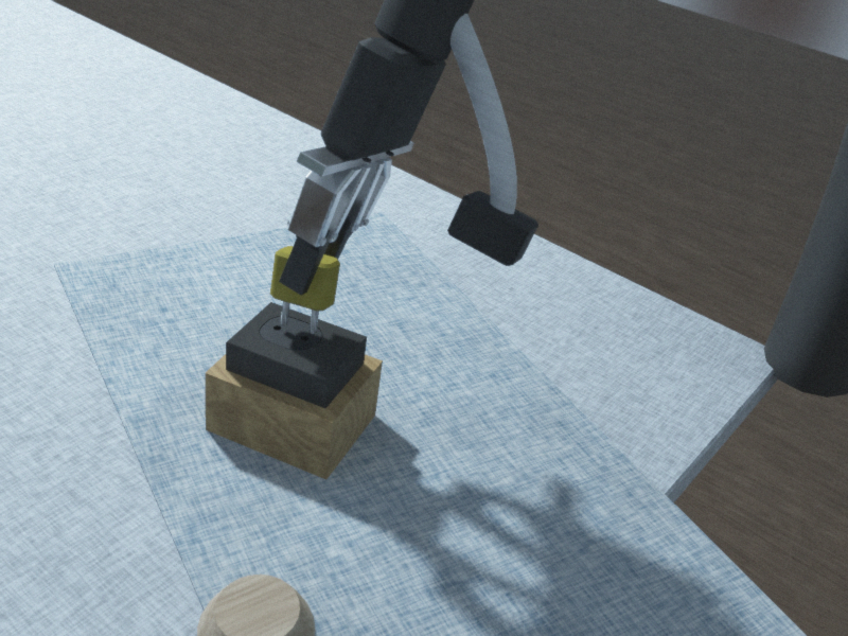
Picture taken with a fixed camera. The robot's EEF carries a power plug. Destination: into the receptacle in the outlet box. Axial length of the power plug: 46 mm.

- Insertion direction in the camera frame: [-0.13, 0.82, 0.56]
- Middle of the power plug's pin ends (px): x=297, y=328
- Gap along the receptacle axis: 5 mm
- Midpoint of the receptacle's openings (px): x=291, y=333
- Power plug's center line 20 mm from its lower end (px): x=302, y=297
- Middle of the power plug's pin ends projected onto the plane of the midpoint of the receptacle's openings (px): x=297, y=335
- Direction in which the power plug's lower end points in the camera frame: [-0.18, 0.93, 0.33]
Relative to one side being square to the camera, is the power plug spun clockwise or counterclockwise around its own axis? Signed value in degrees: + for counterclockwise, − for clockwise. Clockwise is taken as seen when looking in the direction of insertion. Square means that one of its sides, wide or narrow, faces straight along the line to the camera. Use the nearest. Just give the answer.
-24
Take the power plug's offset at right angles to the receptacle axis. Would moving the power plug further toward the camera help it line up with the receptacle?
No
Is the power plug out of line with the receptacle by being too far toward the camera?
Yes
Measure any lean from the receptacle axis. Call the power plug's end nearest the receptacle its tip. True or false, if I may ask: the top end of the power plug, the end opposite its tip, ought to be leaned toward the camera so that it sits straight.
True
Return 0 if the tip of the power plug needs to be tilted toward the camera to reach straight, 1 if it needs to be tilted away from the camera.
1
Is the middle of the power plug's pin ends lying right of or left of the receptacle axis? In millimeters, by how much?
Right, 4 mm
